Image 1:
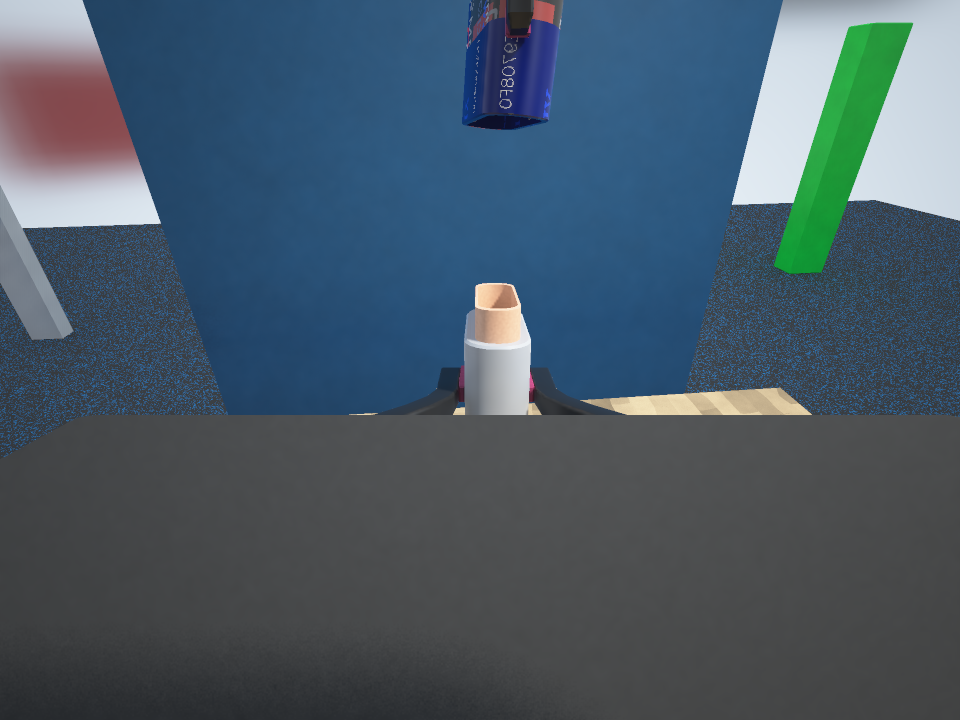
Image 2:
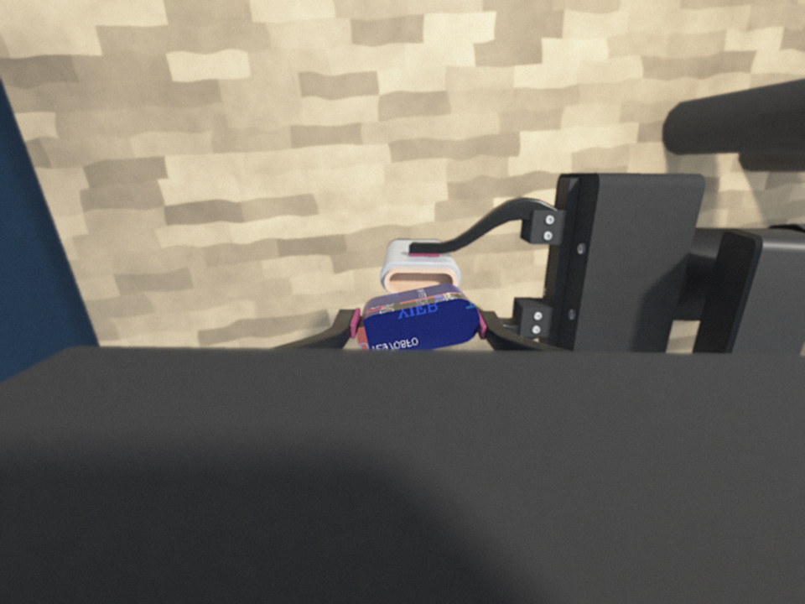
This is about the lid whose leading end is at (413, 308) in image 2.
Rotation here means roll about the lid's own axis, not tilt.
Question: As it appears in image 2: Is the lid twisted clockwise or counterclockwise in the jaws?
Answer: counterclockwise

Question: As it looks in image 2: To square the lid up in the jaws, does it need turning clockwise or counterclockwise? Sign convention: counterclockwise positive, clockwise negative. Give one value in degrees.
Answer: -12

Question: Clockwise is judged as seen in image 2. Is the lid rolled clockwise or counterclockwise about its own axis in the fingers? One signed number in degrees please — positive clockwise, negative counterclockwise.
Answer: -12

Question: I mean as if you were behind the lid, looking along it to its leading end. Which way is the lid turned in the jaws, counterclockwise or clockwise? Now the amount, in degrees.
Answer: counterclockwise, 12°
